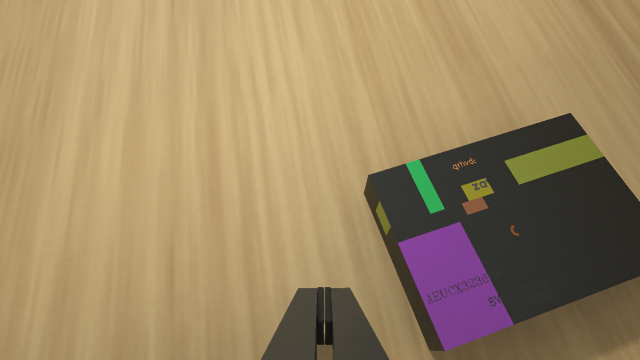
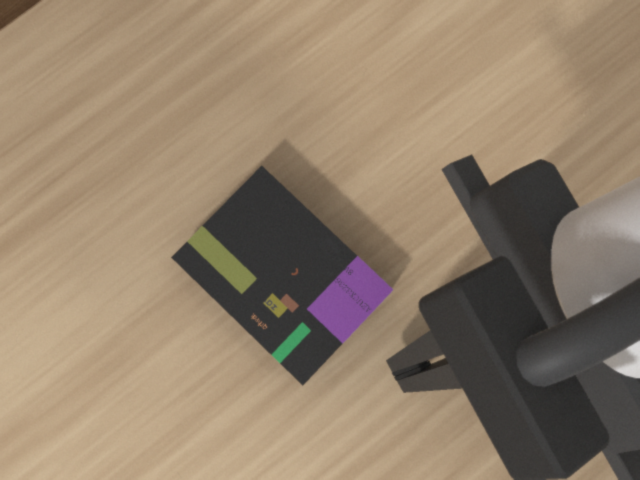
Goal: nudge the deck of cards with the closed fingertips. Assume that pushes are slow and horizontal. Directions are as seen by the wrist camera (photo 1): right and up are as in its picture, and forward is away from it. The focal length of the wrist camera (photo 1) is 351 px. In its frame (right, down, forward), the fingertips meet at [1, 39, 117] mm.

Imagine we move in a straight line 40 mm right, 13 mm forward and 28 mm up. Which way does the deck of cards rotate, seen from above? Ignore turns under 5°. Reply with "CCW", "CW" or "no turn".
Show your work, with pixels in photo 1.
The push goes from [324, 297] to [432, 210].
In photo 1, it goes mostly right.
The center of mass is at [505, 222].
The push's line passes above the center of mass.
Pushing right, above the center of mass, turns it clockwise.
Answer: CW
